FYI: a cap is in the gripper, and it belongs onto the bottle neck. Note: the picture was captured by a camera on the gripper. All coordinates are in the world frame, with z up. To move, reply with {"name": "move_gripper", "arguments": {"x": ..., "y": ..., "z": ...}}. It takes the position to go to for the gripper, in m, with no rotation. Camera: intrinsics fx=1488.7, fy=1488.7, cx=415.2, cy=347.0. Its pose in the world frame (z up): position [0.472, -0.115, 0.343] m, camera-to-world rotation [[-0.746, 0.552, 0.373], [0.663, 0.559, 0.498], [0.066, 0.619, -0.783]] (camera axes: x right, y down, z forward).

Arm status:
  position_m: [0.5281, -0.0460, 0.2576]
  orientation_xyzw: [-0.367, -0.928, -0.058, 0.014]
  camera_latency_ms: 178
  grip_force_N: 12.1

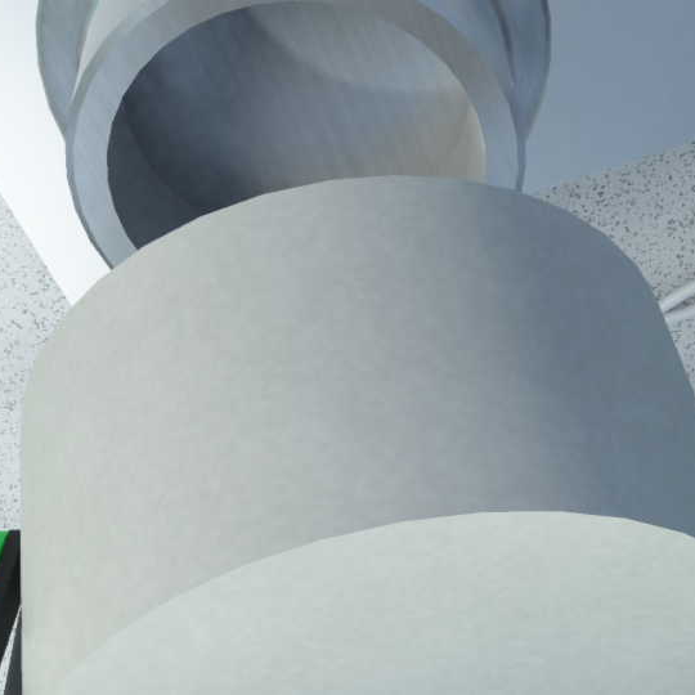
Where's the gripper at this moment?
[0.5281, -0.0460, 0.2576]
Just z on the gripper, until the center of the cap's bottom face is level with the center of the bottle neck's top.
{"name": "move_gripper", "arguments": {"x": 0.5281, "y": -0.0460, "z": 0.2142}}
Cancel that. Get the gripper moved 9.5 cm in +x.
{"name": "move_gripper", "arguments": {"x": 0.6231, "y": -0.0460, "z": 0.2576}}
